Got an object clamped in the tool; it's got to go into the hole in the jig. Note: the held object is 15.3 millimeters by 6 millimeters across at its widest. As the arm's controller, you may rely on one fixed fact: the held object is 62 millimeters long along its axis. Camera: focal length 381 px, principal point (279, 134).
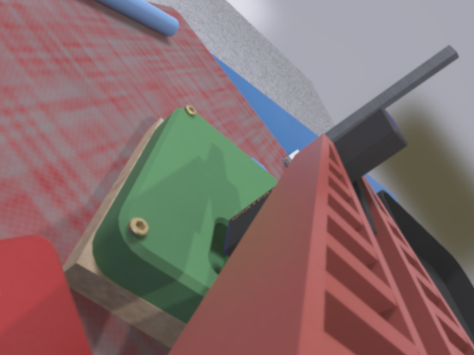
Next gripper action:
It's lined up and straight, so push it straight in.
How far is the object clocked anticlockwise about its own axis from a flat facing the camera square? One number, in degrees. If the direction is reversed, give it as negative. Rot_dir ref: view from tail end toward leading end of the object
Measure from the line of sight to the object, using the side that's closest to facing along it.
31
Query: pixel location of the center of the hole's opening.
(228, 248)
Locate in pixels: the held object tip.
(232, 240)
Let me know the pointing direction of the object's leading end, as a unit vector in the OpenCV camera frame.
[-0.74, 0.59, 0.31]
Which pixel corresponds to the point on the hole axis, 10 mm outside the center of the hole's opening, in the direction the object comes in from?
(250, 232)
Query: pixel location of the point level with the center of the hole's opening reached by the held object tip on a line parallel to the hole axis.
(227, 244)
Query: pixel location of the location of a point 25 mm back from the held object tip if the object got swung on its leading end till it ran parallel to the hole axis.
(289, 196)
